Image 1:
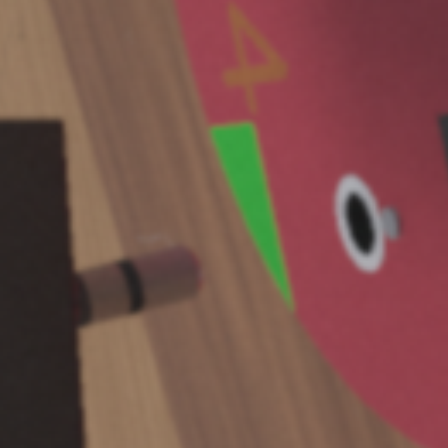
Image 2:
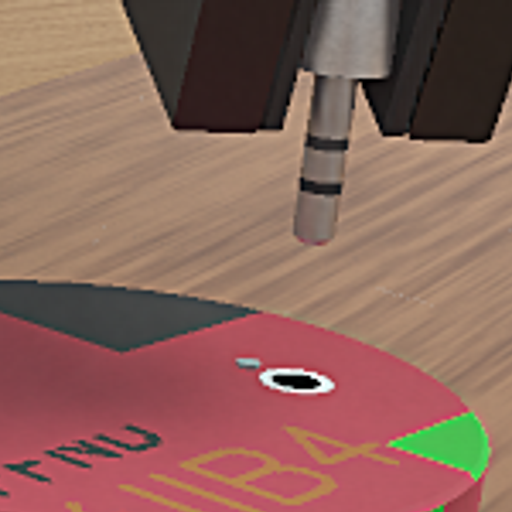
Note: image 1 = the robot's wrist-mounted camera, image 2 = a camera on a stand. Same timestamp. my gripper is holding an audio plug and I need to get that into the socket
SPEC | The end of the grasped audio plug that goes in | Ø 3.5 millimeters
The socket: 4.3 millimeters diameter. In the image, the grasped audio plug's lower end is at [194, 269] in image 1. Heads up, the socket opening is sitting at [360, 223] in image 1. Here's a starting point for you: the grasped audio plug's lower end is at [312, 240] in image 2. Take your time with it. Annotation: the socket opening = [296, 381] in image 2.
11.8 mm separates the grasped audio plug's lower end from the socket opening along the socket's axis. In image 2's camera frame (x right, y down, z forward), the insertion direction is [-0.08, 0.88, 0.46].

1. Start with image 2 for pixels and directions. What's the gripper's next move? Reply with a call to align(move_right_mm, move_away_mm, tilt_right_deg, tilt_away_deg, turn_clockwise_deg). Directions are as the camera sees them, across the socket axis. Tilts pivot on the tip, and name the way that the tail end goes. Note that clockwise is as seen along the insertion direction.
align(0.4, -0.4, 0, 0, 0)
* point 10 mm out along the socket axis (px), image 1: [217, 260]
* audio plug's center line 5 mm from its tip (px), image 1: [120, 288]
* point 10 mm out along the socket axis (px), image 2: [313, 264]
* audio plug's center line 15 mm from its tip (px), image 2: [340, 53]
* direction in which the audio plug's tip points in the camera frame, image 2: [-0.08, 0.88, 0.46]
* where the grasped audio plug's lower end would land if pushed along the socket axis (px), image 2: [291, 379]
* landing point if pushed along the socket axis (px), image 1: [364, 225]
